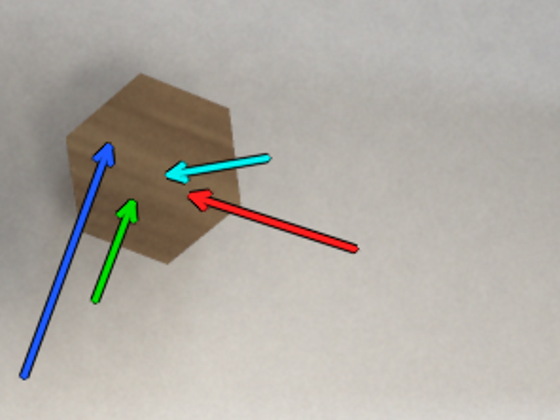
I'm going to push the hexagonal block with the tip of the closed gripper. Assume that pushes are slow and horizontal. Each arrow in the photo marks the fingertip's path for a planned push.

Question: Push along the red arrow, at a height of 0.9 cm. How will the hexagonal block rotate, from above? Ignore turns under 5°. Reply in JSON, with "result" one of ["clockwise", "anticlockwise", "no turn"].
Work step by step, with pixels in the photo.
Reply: The push goes from (354, 249) to (191, 195).
In the photo, it goes mostly left.
The center of mass is at (145, 176). Projected to the push's height, it's at (141, 179).
The push's line passes through the center of mass.
Pushing left, through the center of mass, slides it with almost no turn.
Answer: {"result": "no turn"}
